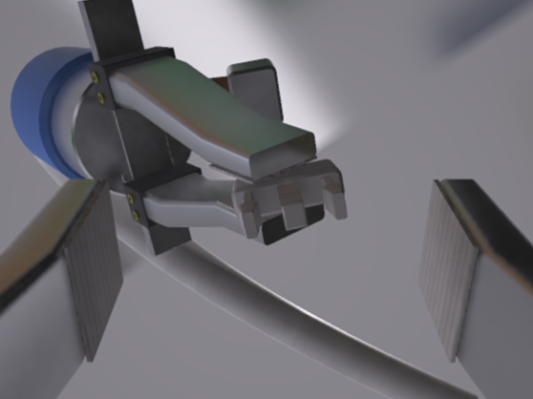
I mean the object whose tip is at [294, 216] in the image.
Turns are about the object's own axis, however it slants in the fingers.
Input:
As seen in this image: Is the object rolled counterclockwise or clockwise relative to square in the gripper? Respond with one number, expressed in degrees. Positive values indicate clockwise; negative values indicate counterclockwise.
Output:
-2
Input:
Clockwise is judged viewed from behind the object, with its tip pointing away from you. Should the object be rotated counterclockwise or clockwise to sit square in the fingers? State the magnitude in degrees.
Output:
counterclockwise, 2°
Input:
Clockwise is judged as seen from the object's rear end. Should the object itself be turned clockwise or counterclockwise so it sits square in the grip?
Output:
counterclockwise
